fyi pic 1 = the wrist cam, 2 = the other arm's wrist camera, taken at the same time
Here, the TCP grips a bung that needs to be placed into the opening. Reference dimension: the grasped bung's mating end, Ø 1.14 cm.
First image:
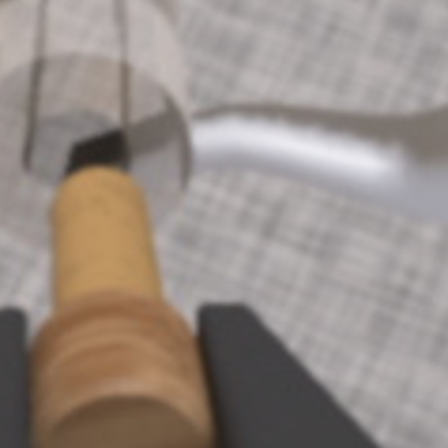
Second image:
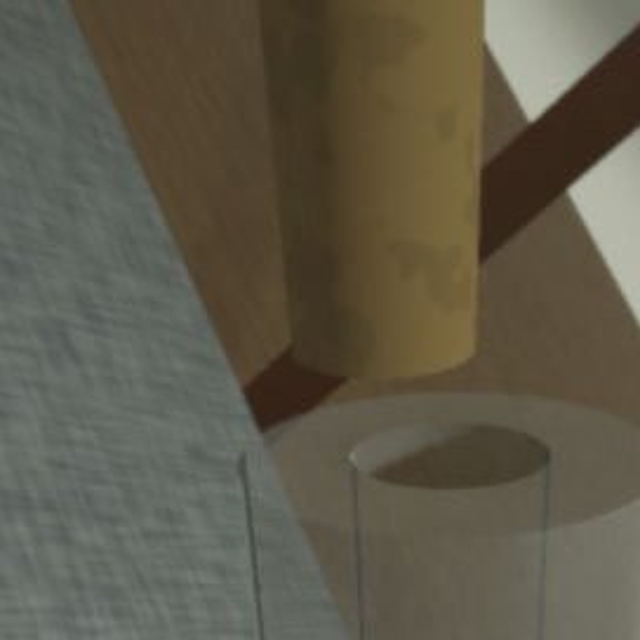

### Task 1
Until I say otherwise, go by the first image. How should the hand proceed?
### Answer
Swing the bung's rear end 3 degrees left, pivoting on its tip. Shift the bung 2 mm left and 3 mm toward the camera. Then slide it straight in.
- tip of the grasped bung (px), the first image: [98, 211]
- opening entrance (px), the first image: [77, 158]
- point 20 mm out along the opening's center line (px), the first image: [73, 247]
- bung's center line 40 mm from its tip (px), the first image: [119, 419]
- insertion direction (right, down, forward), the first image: [0.06, -0.43, 0.90]
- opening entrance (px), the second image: [450, 453]
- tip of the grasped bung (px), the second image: [383, 348]
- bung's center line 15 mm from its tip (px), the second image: [373, 51]
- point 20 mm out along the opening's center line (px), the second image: [448, 85]
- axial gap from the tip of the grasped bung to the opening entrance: 7 mm
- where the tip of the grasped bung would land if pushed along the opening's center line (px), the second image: [387, 459]
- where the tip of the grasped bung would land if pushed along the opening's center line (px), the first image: [98, 182]
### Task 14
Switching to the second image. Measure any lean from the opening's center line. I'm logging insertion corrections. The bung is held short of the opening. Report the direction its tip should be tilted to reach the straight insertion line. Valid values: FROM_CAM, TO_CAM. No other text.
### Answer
TO_CAM
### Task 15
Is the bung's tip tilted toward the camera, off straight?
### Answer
No.
